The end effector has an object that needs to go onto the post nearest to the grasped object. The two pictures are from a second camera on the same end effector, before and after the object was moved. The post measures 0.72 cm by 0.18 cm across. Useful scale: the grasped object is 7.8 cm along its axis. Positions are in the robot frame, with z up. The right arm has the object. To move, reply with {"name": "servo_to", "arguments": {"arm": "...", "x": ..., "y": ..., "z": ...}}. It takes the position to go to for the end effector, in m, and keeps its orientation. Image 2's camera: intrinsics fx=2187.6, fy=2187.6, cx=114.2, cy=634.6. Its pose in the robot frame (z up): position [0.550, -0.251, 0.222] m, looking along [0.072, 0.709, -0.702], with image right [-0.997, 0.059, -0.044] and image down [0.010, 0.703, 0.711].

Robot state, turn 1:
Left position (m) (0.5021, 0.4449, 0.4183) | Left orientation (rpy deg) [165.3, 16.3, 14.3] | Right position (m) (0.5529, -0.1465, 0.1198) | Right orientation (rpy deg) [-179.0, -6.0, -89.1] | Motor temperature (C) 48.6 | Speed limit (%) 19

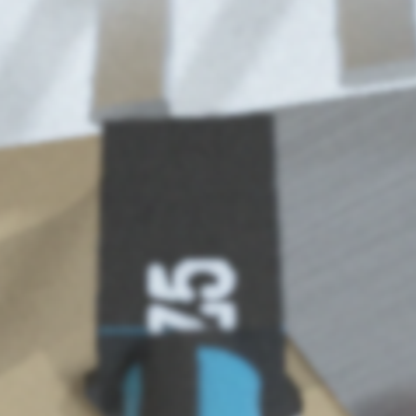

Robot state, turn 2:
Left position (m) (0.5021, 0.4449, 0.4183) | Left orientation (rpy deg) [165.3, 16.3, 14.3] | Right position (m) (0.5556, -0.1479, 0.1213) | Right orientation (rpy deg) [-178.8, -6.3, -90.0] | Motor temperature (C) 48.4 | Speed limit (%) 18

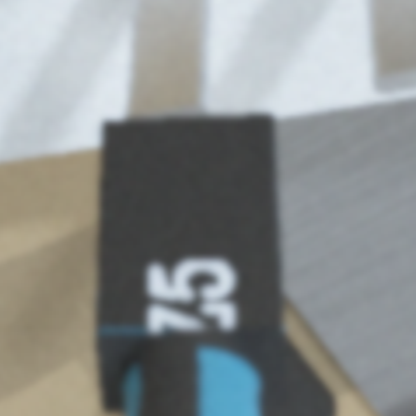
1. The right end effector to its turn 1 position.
{"name": "servo_to", "arguments": {"arm": "right", "x": 0.5529, "y": -0.1465, "z": 0.1198}}
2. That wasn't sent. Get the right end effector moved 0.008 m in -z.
{"name": "servo_to", "arguments": {"arm": "right", "x": 0.5556, "y": -0.1479, "z": 0.1133}}
